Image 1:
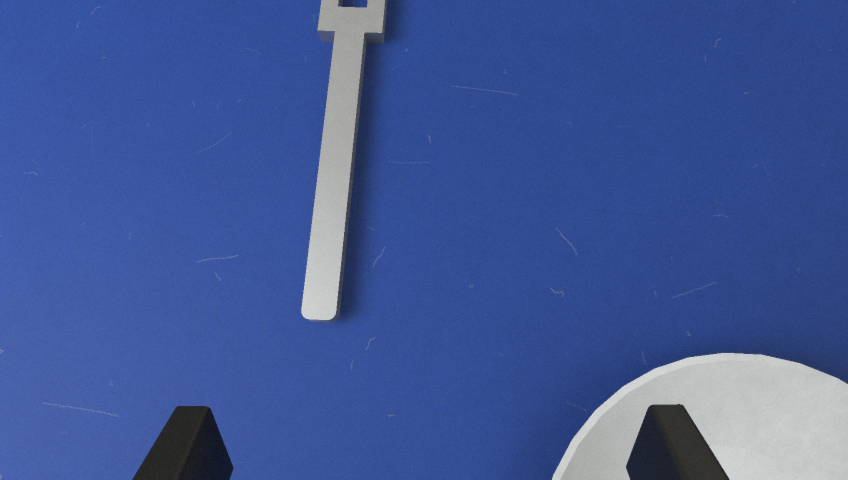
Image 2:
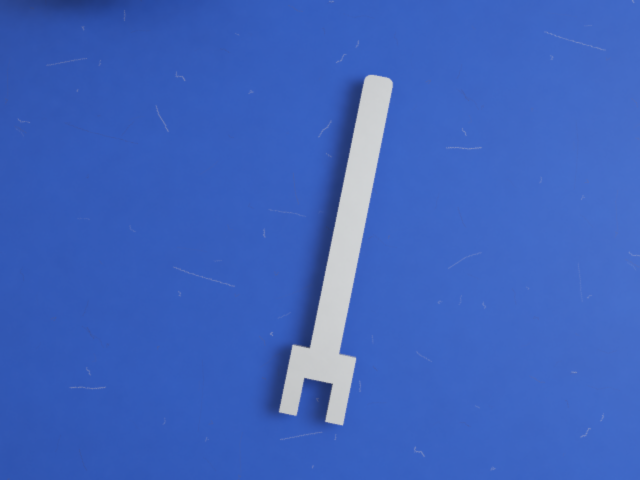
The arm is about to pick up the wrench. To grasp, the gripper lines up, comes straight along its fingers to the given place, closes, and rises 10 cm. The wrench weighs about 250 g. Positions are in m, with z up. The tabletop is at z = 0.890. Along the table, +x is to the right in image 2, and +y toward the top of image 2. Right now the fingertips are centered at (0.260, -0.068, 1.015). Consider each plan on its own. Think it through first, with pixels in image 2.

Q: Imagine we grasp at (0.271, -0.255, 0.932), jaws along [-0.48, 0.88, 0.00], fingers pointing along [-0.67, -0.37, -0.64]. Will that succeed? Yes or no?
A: Open fingertips: (281, 261) and (363, 411)
Their height above the table: 0.042 m
Way in: clear.
Between the pads: nothing. They close 0.032 m to the side of it.
Answer: No

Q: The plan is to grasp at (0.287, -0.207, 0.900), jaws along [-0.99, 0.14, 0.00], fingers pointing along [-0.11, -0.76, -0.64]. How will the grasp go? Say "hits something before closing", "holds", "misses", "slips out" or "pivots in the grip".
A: Open fingertips: (274, 232) and (428, 254)
Their height above the table: 0.010 m
Way in: clear.
The fingers overlap it by 0.012 m from their tips.
Width at the pads: 0.016 m
Once gripped, the pads press on it head-on.
Weight: about 250 g
Center of mass: (342, 261)
The pads can hold that.
Answer: holds

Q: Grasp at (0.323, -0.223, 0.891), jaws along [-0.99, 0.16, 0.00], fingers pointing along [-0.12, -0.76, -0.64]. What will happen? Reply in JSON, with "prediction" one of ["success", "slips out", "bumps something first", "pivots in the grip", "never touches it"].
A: Open fingertips: (338, 262) and (489, 287)
Their height above the table: 0.001 m
Way in: a finger hits the wrench at (337, 211).
Answer: {"prediction": "bumps something first"}
